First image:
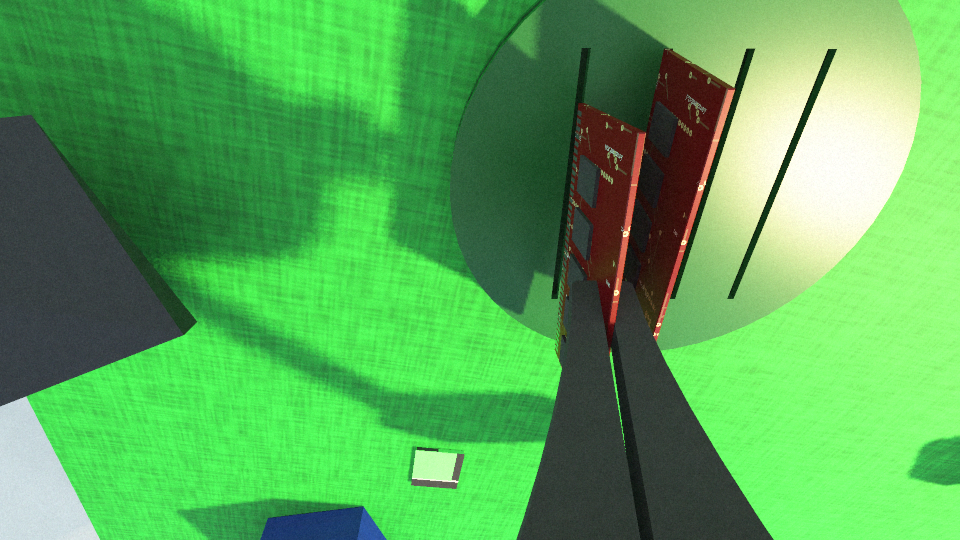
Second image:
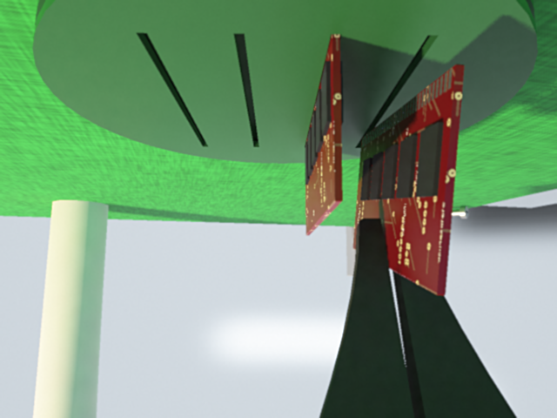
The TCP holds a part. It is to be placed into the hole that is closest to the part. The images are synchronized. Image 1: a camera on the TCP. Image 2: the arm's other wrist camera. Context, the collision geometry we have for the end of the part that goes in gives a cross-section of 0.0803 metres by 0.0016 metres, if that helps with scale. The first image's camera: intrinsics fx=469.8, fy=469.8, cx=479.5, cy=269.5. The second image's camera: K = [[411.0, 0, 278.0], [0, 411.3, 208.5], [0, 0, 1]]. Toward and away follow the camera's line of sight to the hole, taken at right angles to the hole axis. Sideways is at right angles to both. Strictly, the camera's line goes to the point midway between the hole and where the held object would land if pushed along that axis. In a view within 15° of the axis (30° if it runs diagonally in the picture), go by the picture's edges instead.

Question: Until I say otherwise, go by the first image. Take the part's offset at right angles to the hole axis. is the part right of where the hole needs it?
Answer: no

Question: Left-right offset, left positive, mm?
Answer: 4.3 mm

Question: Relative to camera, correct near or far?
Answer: Near

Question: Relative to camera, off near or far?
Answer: Far

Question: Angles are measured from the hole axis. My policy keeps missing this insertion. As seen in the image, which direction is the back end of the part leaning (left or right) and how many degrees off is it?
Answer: Right, 7 degrees

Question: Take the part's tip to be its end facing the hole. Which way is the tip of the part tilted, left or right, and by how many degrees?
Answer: Left, 7 degrees

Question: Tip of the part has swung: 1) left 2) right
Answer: 1

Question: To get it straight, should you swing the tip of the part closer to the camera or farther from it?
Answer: closer
